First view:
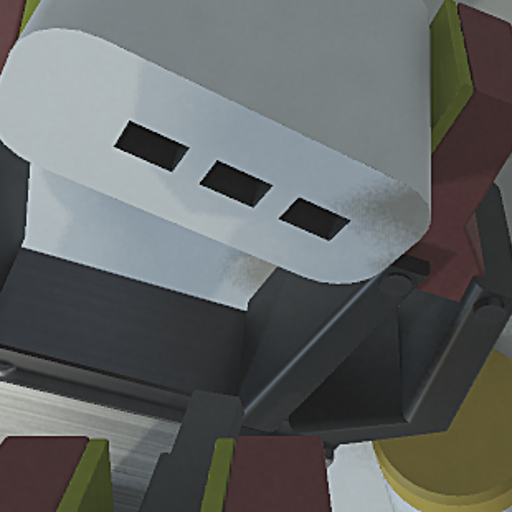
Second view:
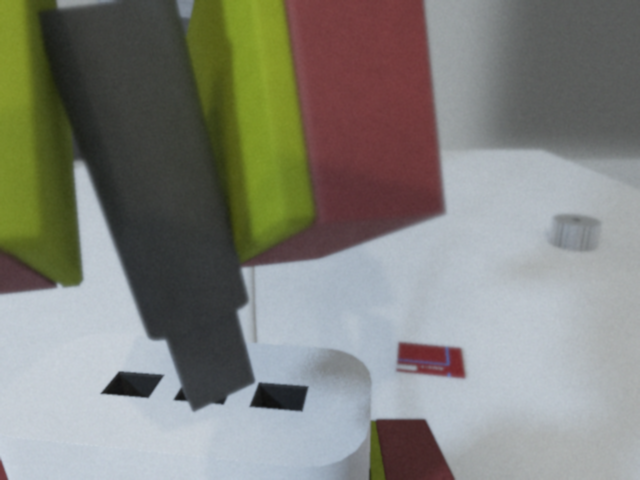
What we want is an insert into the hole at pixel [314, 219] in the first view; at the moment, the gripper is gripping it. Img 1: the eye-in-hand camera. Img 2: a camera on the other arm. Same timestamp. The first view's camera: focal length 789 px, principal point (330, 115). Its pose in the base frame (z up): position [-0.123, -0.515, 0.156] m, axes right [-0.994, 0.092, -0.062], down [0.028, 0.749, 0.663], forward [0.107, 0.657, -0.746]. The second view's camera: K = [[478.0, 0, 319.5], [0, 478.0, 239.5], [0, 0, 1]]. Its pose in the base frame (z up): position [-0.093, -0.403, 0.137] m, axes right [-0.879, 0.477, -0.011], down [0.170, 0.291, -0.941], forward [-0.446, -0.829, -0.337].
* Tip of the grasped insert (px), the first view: (219, 400)
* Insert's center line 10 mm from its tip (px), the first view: (188, 492)
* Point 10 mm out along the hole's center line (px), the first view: (304, 297)
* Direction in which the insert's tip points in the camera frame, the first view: [0.22, -0.67, 0.71]
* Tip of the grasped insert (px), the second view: (218, 386)
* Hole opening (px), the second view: (279, 396)
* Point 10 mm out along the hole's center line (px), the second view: (275, 327)
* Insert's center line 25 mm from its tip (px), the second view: (121, 62)
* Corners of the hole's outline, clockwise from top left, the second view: (260, 383), (306, 387), (300, 409), (251, 405)
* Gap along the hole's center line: 14.9 mm
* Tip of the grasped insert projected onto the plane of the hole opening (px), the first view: (242, 285)
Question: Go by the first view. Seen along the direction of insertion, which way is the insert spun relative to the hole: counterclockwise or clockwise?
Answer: It's spun counterclockwise.
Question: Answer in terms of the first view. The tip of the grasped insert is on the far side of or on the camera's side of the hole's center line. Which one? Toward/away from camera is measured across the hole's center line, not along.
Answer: Far side
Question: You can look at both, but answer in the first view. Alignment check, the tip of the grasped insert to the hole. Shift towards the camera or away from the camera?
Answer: Towards
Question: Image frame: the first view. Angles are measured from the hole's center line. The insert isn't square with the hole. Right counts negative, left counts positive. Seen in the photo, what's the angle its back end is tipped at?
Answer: 7.7°
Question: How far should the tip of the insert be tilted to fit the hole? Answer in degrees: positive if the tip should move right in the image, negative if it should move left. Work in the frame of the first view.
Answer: -7.7°
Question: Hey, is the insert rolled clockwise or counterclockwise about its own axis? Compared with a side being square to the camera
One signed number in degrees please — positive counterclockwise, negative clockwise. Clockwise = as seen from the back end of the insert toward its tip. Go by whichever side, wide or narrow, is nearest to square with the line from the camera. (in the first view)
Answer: 20.2
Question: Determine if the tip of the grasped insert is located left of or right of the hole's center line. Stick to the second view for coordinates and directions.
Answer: Left
